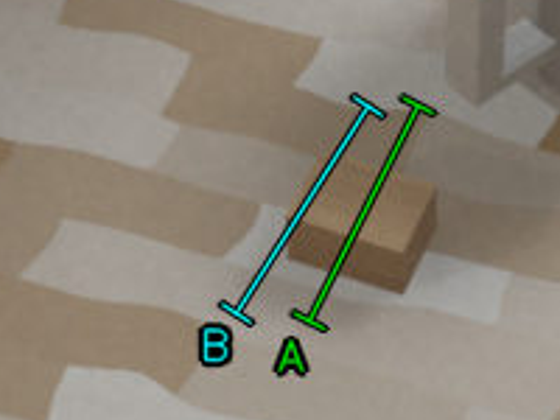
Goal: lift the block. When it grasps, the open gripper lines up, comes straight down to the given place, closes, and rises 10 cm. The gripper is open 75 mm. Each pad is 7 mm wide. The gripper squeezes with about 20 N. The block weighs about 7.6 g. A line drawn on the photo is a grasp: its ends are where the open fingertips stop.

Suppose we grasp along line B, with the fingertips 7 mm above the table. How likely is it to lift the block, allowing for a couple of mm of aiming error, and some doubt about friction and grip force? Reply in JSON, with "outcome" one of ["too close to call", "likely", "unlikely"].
{"outcome": "likely"}
